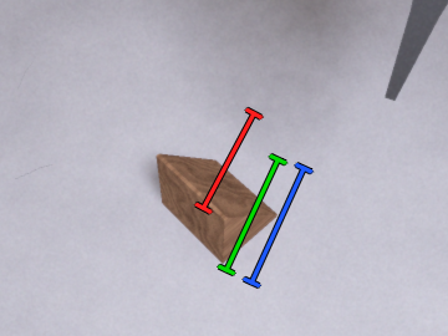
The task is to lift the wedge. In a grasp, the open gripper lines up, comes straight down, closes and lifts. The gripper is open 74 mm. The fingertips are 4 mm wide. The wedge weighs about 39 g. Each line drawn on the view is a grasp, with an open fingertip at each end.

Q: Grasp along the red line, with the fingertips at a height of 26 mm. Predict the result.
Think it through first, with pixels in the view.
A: Open fingertips: (203, 208) and (253, 113)
Way in: a finger hits the wedge at (197, 190).
Answer: A finger hits the wedge on the way in.
